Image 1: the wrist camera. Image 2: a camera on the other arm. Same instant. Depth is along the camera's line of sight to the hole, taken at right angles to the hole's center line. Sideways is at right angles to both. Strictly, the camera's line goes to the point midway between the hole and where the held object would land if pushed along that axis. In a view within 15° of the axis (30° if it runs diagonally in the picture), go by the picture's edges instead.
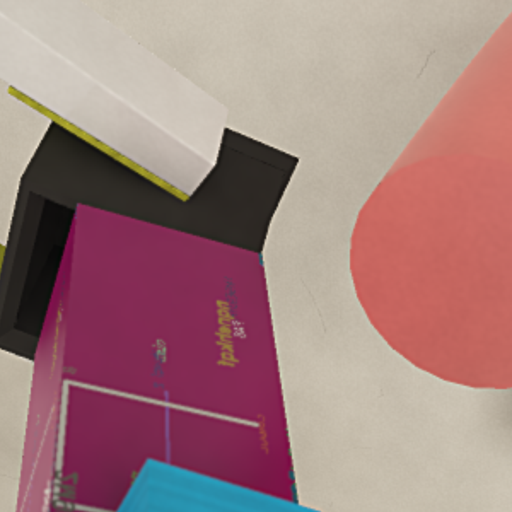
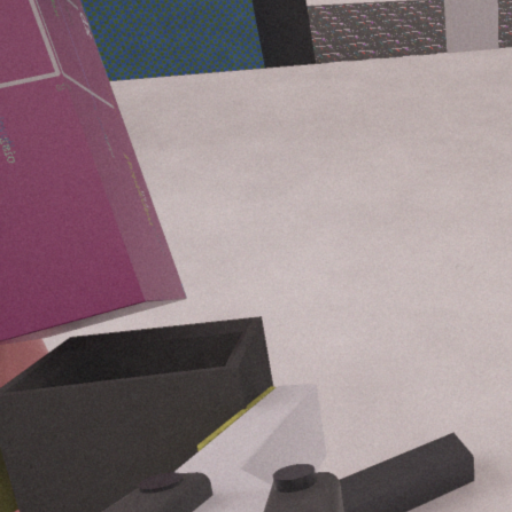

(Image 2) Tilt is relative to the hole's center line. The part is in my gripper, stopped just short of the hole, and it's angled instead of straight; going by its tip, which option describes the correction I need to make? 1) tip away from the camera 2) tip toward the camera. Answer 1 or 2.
1

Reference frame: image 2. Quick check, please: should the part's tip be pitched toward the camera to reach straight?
No

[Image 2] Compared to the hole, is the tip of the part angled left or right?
Right.

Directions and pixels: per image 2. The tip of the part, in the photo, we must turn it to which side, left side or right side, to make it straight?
left

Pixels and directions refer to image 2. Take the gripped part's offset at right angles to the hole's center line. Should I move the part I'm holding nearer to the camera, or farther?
I should move it nearer.

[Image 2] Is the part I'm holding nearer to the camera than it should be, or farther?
It's farther than it should be.

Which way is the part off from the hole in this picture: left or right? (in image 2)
left
